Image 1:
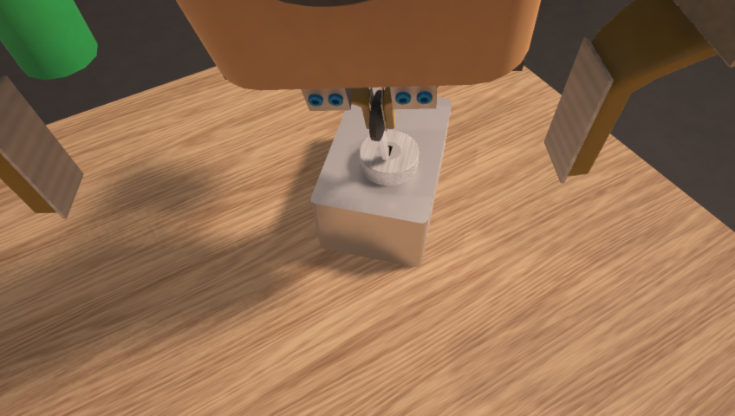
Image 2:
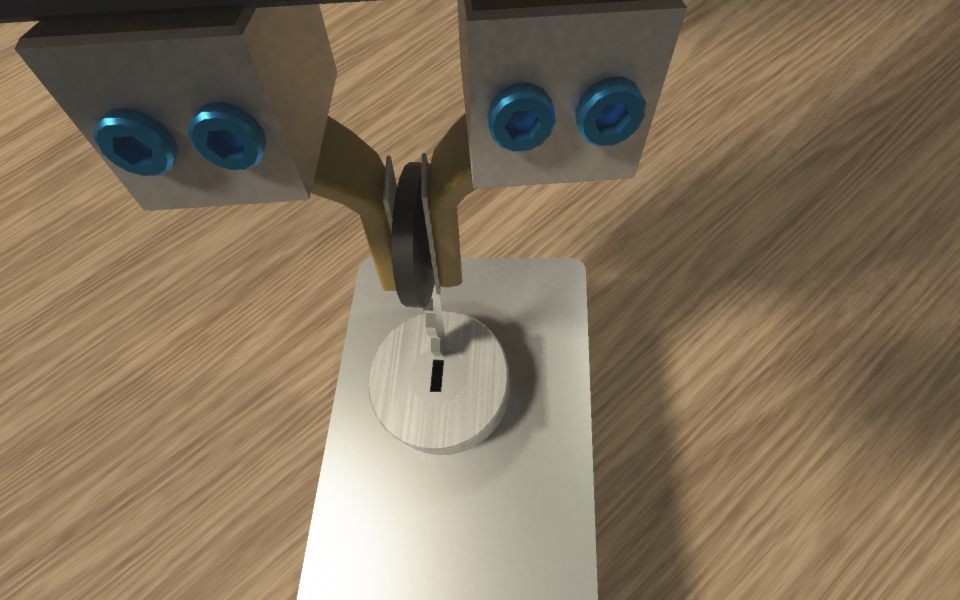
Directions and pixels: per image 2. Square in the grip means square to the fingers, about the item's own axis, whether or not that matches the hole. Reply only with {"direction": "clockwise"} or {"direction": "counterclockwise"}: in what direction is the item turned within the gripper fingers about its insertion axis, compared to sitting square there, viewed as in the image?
{"direction": "clockwise"}
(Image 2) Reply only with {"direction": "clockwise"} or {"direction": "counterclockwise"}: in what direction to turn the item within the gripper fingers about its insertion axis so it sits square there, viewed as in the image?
{"direction": "counterclockwise"}
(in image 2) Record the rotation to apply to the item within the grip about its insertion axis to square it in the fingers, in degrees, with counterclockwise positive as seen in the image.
+9°
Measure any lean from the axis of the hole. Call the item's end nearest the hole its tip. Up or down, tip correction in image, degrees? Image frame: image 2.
Up 13°
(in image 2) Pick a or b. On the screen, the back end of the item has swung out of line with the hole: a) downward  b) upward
b
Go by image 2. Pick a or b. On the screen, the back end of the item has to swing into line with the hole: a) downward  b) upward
a
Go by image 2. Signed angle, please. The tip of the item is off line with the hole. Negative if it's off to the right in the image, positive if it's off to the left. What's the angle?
4°
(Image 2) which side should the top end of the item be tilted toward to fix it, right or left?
left
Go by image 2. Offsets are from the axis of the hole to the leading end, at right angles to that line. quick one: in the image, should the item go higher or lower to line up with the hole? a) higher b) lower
b
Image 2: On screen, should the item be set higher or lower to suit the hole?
lower
